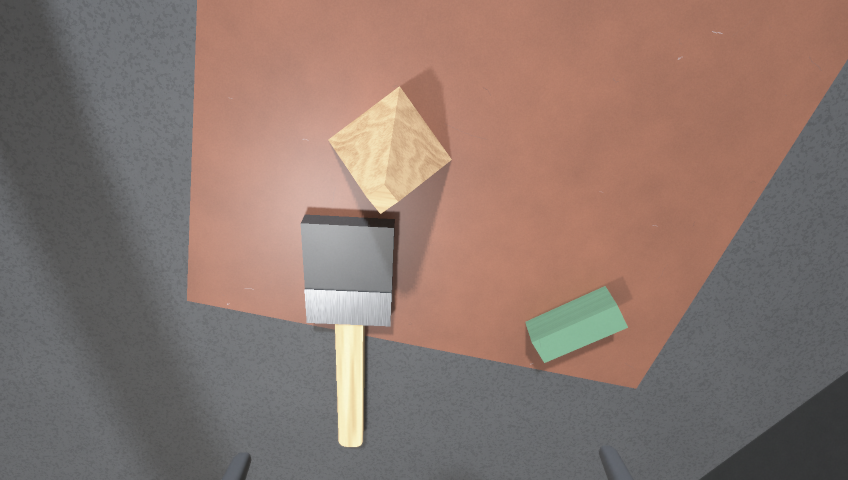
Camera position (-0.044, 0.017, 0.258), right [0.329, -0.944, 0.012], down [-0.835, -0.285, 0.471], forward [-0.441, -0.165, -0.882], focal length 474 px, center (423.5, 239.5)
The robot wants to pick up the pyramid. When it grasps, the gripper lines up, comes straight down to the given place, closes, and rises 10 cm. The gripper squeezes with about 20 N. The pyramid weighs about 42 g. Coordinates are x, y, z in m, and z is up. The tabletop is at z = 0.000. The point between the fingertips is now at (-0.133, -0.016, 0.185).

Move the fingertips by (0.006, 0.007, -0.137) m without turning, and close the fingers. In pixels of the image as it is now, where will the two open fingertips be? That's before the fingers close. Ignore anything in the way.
(328, 195) and (496, 192)

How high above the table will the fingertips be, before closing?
0.048 m

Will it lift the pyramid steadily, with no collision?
No

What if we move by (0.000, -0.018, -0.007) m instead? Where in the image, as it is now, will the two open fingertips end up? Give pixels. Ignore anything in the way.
(332, 446) and (653, 440)

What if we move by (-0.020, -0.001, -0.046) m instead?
(287, 376) and (526, 372)

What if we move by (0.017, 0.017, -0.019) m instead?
(216, 329) and (545, 323)

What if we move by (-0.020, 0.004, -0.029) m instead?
(256, 409) and (522, 405)

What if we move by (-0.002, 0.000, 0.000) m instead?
(249, 461) and (596, 454)
